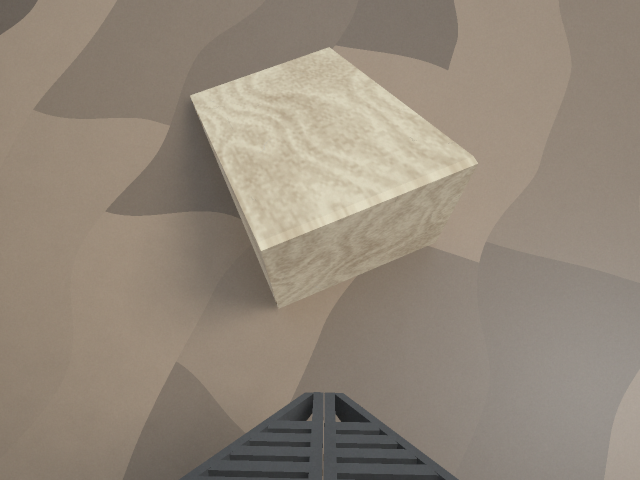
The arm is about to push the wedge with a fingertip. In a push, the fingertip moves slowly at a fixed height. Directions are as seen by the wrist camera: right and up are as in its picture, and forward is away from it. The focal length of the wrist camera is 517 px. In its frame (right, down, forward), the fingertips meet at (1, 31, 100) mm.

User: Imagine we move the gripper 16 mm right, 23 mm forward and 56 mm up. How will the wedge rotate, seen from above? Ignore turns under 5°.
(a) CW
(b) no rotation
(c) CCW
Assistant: c

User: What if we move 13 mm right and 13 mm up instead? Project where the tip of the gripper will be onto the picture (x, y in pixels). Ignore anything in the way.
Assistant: (393, 333)

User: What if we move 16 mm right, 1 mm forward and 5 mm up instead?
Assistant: (405, 373)
